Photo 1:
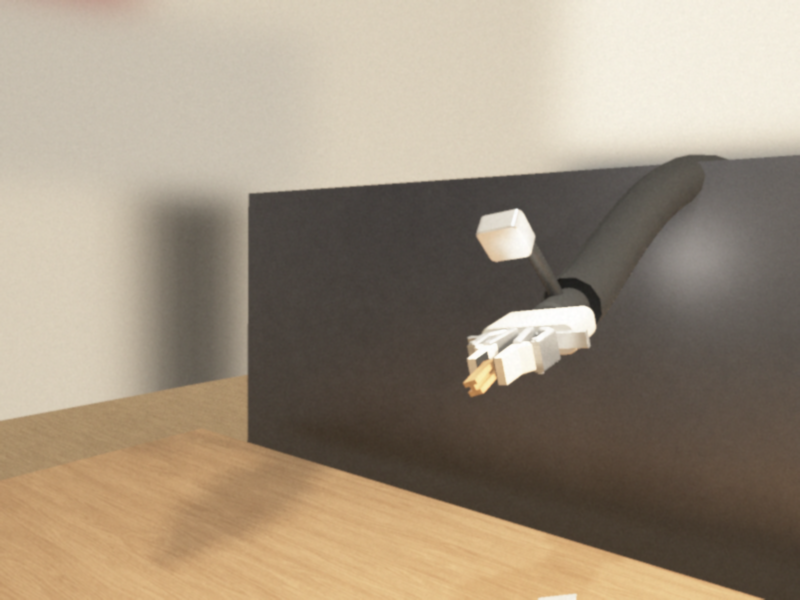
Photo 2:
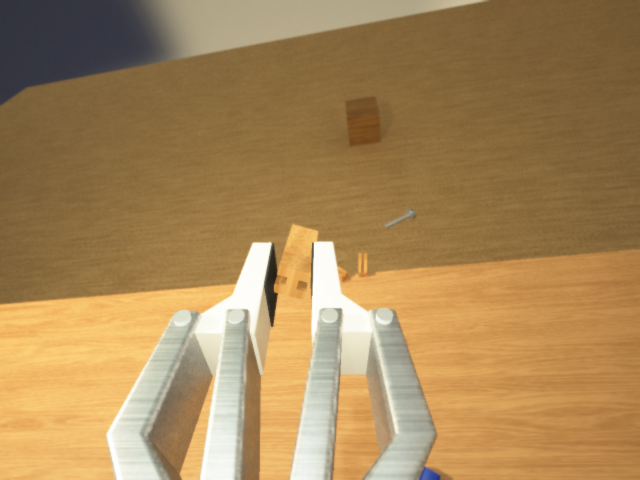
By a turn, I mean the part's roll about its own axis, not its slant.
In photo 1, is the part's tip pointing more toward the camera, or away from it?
toward

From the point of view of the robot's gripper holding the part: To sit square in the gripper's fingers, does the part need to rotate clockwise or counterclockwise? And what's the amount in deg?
counterclockwise, 16 degrees

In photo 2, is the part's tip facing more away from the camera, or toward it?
away
